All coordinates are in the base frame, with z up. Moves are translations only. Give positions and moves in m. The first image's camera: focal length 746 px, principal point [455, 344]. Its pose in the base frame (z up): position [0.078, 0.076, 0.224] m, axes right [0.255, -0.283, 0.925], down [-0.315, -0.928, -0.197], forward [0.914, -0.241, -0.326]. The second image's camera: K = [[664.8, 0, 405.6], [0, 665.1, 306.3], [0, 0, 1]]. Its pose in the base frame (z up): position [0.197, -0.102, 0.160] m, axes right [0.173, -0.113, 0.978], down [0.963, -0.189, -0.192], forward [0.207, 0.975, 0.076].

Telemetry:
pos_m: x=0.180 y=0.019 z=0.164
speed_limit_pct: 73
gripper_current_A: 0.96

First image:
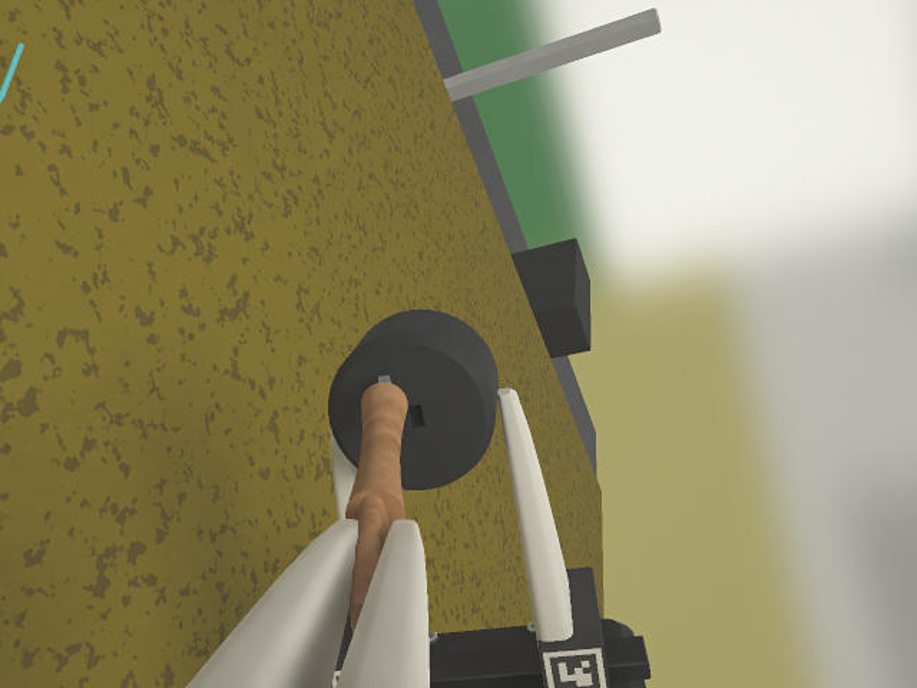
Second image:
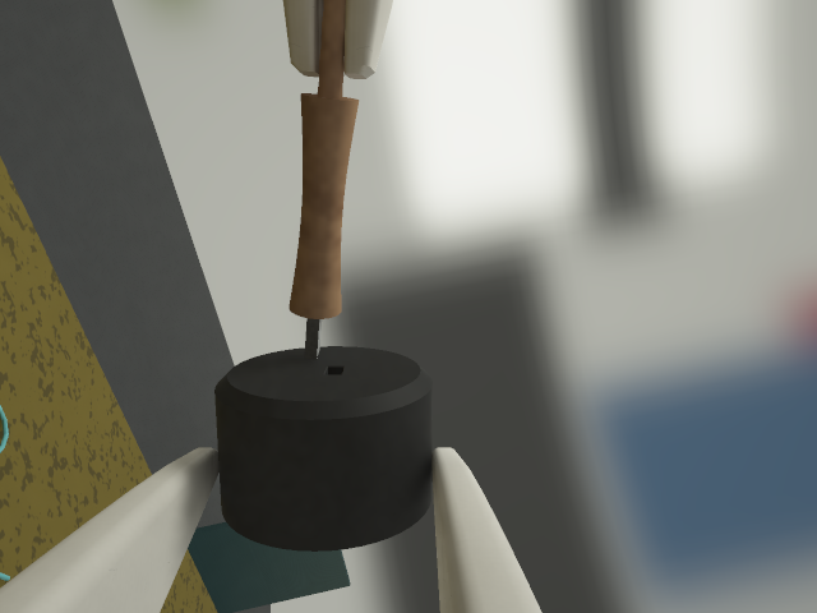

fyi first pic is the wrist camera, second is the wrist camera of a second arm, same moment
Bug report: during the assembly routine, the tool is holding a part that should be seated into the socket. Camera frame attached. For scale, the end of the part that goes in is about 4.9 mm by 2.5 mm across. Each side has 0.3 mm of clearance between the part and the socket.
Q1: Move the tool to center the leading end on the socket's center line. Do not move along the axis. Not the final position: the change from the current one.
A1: x=0.001 y=-0.010 z=0.004
